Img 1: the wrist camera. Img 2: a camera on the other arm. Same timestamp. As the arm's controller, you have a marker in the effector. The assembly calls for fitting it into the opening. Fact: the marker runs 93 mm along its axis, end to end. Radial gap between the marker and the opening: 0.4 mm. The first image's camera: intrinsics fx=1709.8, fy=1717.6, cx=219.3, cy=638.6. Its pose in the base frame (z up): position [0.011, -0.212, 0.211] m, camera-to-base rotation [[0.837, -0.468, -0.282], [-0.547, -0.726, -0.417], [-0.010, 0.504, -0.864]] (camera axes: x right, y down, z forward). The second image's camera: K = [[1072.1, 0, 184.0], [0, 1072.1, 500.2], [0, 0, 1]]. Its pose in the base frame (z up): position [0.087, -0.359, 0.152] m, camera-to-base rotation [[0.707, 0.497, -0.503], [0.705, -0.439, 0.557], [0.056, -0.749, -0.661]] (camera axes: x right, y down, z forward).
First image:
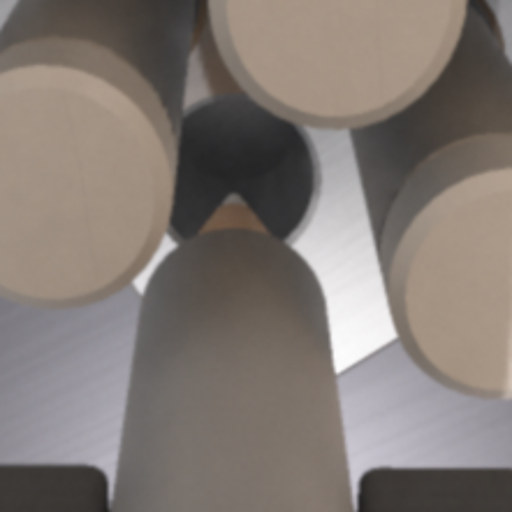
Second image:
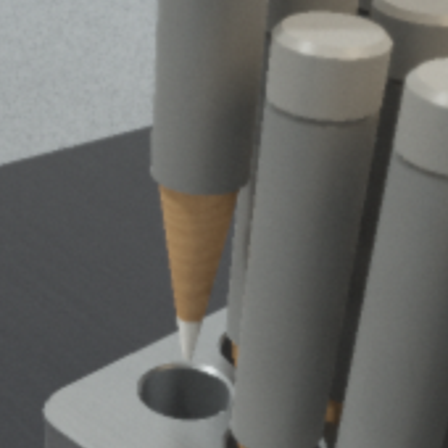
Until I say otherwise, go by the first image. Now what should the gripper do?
It's lined up and straight, so slide it straight in.
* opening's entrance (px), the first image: (234, 182)
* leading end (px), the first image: (234, 201)
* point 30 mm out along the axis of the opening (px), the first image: (234, 283)
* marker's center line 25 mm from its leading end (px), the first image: (233, 290)
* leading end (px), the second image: (187, 357)
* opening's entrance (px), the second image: (185, 390)
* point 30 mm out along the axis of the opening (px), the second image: (197, 228)
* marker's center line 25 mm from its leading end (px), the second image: (197, 219)
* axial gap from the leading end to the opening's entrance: 6.5 mm
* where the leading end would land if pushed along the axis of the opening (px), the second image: (185, 389)
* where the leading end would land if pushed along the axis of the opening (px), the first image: (234, 182)
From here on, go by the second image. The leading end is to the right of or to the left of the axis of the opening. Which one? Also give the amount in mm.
left, 0.1 mm
